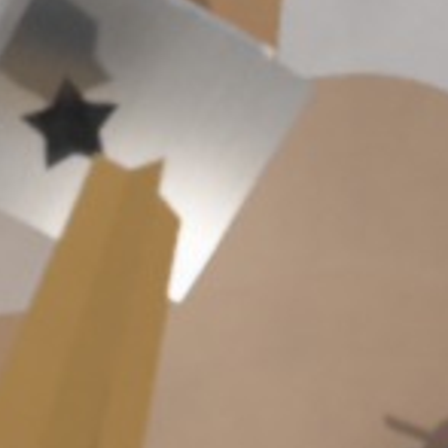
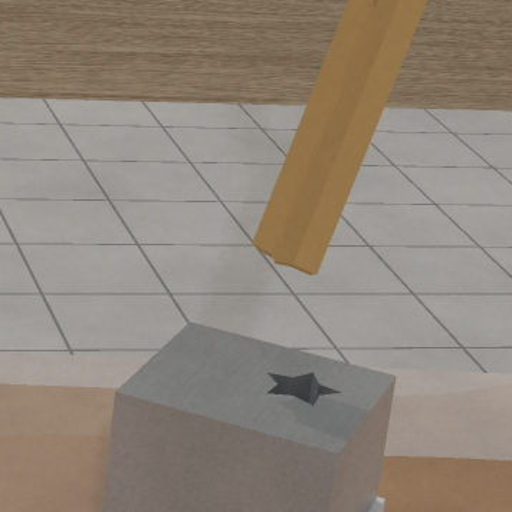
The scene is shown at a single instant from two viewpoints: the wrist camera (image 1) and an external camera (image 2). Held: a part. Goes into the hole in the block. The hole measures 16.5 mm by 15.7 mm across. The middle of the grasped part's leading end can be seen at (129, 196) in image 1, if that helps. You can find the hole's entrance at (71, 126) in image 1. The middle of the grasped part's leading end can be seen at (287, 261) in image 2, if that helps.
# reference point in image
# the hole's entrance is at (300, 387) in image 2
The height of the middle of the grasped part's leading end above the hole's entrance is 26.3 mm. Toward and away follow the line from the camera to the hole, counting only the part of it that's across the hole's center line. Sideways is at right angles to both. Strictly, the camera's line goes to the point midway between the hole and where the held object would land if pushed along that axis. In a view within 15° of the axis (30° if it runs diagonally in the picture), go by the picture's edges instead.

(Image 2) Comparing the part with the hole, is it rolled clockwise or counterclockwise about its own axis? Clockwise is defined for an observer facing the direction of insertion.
Counterclockwise
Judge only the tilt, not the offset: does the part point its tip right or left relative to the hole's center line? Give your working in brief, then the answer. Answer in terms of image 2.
Tip at (287, 261)
50 mm back along its center line: (377, 35)
If it were straight, that would be at (319, 27)
The difference has a component of 58.8 px right
At about 5.06 px/mm, that's 58.8 / 5.06 = 11.6 mm
Its rear end leans asin(11.6 / 50) = 13° that way, so its tip points left
=> Left
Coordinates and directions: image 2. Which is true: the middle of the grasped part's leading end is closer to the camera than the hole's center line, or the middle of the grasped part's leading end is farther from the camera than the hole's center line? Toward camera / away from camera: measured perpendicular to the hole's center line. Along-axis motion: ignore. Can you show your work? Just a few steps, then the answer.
Image 2: tip at (287, 261), hole at (300, 387)
Image 1: tip at (129, 196), hole at (71, 126)
Let g be the gap along the axis, d the offset away from image 2's camera, and s the offset to the right in image 2
s ≈ -6.3 mm
In image 2 it looks 24.8 mm out along the axis: 0.91 g + 0.42 d = 24.8
In image 1 it looks 12.0 mm out along the axis: 0.25 g + 0.78 d - 0.58 s = 12.0
Solving: g = 26.2 mm, d = 2.3 mm
=> Farther
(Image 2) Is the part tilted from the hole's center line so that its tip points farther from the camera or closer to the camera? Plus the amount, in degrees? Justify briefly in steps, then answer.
If it were straight, the part would be seen about 69° from end-on
It's seen about 78° from end-on
Its rear end leans 78 - 69 = 9° farther from the camera, so its tip points closer to the camera
=> 9° closer
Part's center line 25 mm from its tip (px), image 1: (103, 277)
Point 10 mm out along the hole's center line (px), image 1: (77, 141)
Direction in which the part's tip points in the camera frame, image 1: [0.23, -0.38, 0.89]
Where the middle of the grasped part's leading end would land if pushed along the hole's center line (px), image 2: (271, 378)
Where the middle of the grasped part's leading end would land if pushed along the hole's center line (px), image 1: (105, 148)
